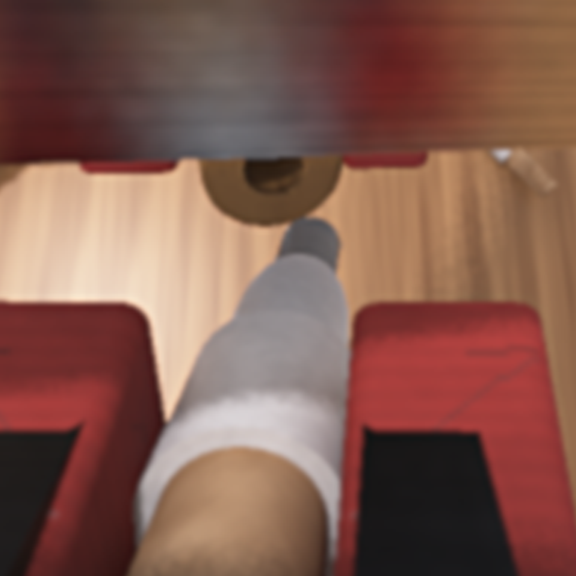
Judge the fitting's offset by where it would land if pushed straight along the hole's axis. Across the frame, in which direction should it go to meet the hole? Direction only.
left

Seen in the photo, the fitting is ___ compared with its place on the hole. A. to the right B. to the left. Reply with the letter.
A

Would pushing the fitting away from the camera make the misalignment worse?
Yes

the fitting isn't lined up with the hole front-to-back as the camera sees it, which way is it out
back, away from the camera

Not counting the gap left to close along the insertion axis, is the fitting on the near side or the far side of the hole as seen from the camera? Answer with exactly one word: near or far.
far

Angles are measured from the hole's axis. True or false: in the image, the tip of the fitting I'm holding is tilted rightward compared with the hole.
True

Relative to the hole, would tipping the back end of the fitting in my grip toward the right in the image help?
Yes

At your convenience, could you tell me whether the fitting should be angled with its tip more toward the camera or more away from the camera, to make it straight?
Toward

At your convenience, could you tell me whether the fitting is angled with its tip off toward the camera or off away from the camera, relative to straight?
Away

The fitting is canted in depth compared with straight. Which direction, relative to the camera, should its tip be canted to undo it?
Toward the camera
